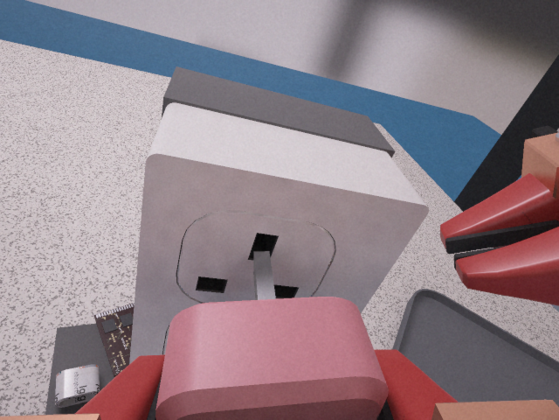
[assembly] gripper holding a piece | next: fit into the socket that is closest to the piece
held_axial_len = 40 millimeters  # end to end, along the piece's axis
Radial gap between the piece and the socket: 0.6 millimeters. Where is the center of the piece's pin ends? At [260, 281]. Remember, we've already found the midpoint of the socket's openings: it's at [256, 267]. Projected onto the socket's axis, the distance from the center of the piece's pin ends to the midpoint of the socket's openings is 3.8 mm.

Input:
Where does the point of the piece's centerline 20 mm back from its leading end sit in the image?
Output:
[266, 345]
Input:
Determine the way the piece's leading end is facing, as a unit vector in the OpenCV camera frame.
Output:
[-0.11, -0.57, 0.81]
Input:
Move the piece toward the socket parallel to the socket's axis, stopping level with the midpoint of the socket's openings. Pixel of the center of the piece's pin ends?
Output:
[259, 271]
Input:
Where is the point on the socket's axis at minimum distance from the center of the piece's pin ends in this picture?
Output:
[257, 277]
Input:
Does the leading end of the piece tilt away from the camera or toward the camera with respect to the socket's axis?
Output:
away
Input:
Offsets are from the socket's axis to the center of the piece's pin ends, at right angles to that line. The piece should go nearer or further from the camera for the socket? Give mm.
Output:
Nearer, 1.8 mm.
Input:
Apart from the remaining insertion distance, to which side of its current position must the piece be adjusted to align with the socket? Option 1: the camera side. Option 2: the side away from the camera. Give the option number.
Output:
1
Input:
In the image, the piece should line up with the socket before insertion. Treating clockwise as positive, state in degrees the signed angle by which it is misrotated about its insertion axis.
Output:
-13°
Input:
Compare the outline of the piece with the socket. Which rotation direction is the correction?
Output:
Clockwise
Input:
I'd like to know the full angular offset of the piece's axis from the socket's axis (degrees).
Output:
2
